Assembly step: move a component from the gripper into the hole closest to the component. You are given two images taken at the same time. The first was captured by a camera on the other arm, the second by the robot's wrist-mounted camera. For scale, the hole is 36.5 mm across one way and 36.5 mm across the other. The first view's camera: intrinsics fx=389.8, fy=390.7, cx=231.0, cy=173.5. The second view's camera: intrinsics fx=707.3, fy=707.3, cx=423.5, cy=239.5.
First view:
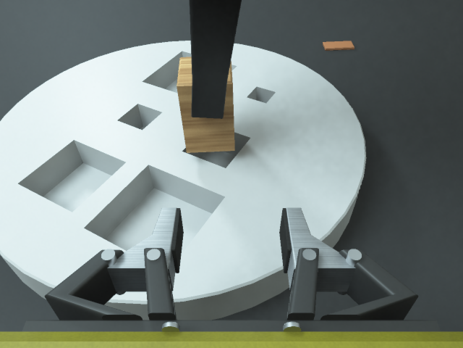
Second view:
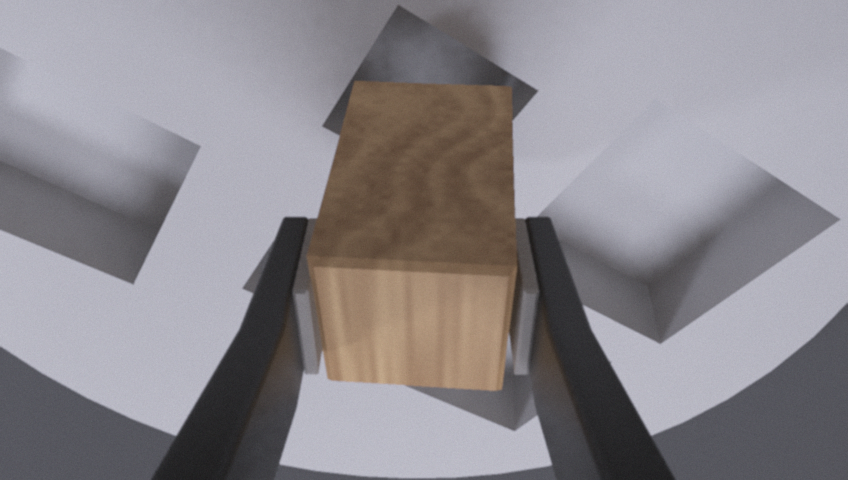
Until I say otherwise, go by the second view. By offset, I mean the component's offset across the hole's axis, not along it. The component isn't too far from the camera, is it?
Yes, it is.
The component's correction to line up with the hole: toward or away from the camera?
Toward
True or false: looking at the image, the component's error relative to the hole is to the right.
True
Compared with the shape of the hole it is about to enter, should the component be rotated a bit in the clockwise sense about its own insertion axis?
Yes
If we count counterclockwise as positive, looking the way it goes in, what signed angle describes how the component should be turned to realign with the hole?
-32°
